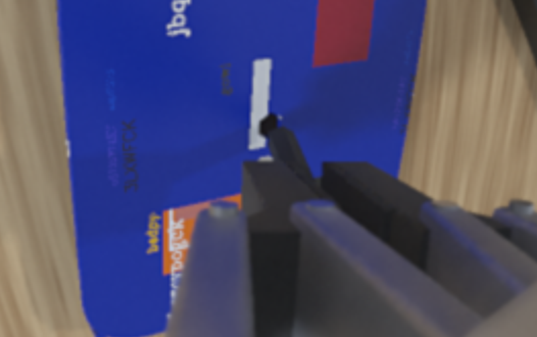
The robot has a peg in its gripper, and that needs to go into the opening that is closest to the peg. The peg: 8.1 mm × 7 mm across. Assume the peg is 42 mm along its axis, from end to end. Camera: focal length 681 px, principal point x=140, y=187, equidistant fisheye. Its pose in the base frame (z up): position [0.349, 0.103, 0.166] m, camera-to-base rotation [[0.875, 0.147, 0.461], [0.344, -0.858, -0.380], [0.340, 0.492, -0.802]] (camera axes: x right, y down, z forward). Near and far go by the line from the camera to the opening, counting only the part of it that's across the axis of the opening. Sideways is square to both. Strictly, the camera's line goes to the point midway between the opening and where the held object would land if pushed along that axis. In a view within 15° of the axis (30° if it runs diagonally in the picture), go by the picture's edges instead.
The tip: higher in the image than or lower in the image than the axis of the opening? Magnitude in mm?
Lower, 0.6 mm
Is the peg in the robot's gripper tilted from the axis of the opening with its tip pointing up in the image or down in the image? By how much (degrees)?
Up, 13°
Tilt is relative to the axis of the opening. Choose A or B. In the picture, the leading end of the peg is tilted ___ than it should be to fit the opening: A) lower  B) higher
B
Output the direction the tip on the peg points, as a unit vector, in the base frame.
[0.32, 0.11, -0.94]
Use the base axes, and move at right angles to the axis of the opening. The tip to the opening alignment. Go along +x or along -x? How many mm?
+x, 0.9 mm
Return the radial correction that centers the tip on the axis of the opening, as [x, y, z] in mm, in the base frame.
[0.9, 0.3, 0.0]
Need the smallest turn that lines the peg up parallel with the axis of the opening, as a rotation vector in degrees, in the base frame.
[-6, 19, 0]
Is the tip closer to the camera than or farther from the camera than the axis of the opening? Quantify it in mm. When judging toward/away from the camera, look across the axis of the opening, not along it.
Closer, 0.7 mm
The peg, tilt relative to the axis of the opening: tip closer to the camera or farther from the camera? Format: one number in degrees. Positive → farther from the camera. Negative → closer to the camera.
+16
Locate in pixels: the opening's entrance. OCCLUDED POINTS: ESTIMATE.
x=270, y=126
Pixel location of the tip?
x=280, y=138
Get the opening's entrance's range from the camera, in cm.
19.4 cm
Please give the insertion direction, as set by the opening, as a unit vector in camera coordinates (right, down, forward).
[-0.34, -0.49, 0.80]
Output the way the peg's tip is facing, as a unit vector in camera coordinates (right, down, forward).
[0.00, -0.51, 0.86]
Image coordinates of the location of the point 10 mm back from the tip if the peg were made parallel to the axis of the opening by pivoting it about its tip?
x=299, y=154
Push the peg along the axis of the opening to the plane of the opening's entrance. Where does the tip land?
x=267, y=126
